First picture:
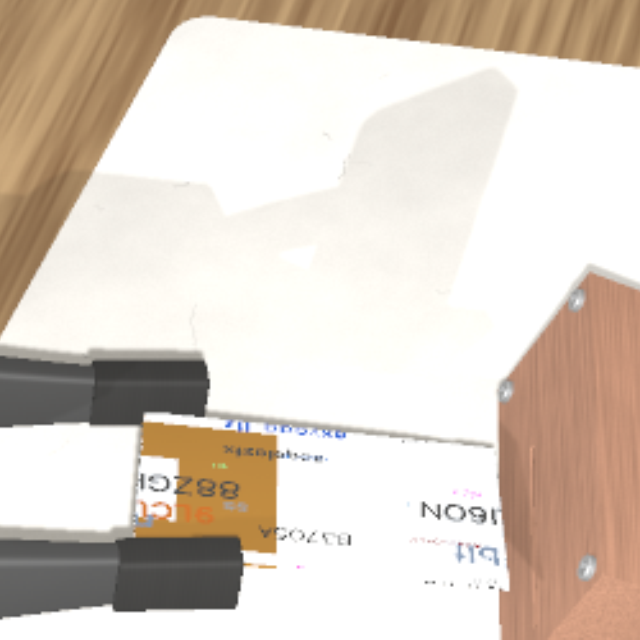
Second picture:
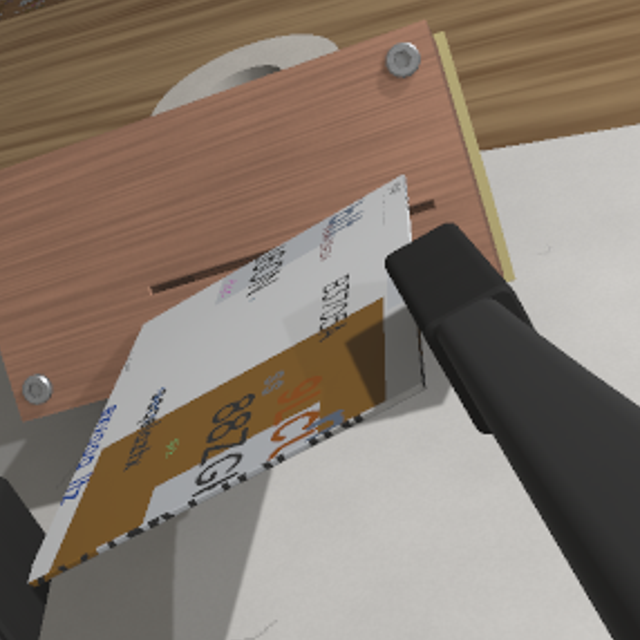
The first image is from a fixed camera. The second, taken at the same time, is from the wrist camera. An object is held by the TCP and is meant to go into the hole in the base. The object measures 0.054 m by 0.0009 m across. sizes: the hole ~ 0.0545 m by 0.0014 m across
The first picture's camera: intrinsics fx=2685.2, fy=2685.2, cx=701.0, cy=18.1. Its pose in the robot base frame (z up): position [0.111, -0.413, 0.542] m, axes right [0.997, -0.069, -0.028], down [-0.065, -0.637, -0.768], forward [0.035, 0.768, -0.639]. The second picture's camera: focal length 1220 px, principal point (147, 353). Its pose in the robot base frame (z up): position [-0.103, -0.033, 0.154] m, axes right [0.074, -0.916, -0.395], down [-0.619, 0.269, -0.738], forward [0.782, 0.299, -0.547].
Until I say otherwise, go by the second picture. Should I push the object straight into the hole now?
Not yet. Tilt the object's rear end 6° to the left and 15° toward the top of the picture, pivoting on its tip. Turn it 13° clockwise, as seen from its rear end. Move the object 2 mm to the right. Then guide it straight in.
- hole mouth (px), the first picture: (533, 533)
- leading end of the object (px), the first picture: (501, 517)
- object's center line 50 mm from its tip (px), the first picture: (292, 496)
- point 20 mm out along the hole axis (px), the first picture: (459, 509)
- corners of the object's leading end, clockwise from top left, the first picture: (495, 451), (509, 584), (508, 587), (494, 454)
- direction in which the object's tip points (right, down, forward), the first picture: [0.97, 0.14, 0.22]
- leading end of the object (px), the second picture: (269, 254)
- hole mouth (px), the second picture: (286, 249)
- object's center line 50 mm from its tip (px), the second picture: (241, 367)
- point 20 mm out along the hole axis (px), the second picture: (266, 254)
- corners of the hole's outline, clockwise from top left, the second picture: (154, 286), (426, 202), (428, 209), (156, 293)
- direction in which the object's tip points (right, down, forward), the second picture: [0.17, -0.39, 0.91]
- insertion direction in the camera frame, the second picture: [0.28, -0.13, 0.95]
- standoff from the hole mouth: 9 mm
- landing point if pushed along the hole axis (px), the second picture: (277, 251)
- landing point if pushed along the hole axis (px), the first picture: (533, 527)
